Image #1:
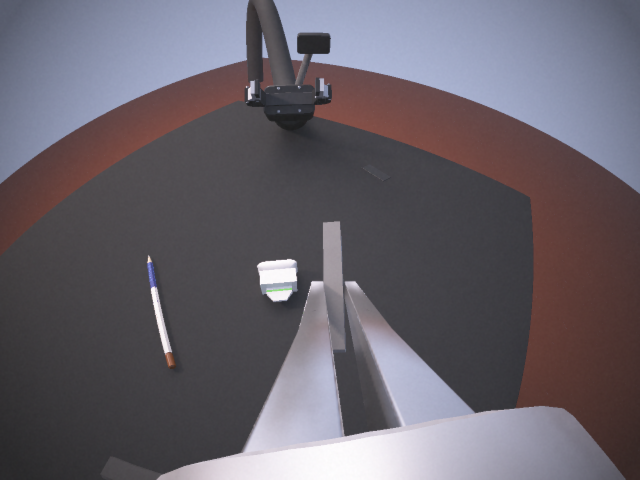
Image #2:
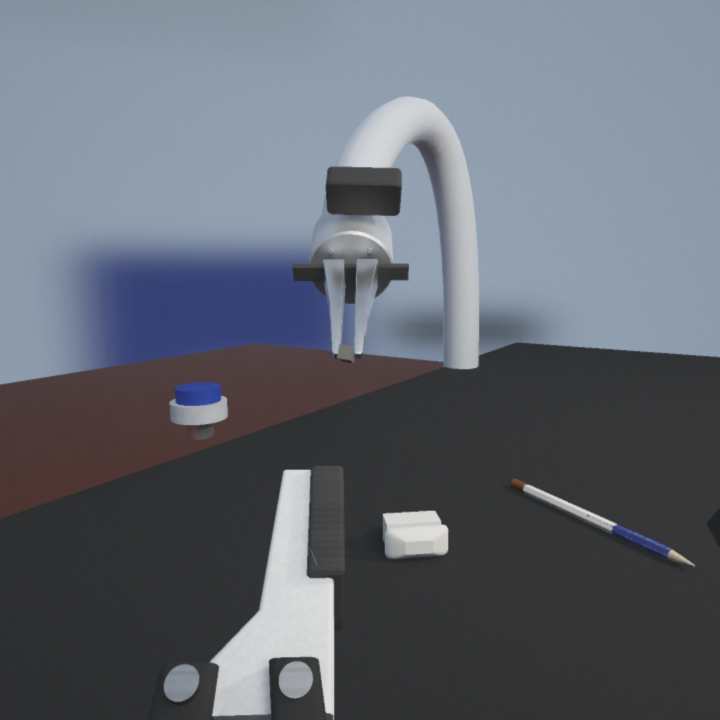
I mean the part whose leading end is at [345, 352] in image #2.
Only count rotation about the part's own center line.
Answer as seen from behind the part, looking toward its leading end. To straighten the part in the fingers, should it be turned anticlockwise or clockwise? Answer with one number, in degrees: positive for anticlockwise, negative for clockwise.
-10
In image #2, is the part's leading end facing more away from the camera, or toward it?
toward
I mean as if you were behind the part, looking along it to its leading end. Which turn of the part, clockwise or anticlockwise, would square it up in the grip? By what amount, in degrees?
clockwise, 10 deg
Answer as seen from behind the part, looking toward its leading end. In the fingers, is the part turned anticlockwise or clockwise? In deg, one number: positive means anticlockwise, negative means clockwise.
10
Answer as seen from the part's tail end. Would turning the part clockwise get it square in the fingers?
yes
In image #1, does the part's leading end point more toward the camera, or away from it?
away
